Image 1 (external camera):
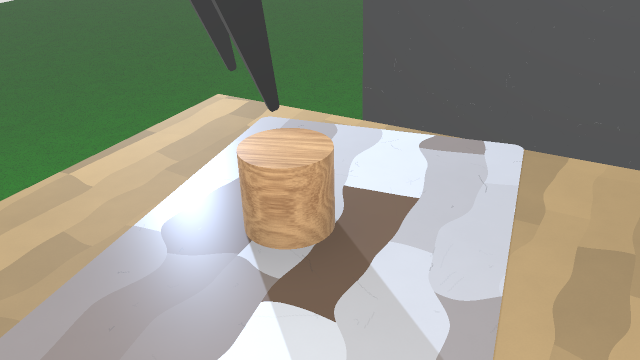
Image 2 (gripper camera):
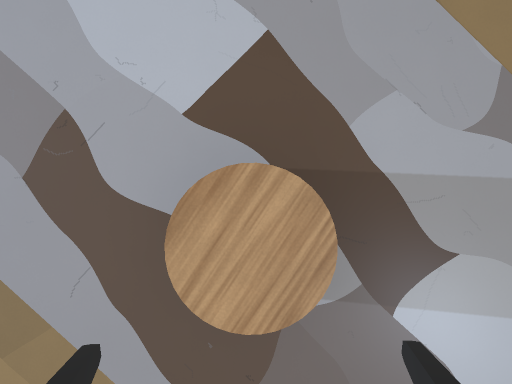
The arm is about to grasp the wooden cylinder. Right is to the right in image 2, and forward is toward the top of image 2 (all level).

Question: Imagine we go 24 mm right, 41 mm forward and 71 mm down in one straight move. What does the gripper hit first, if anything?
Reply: The wooden cylinder
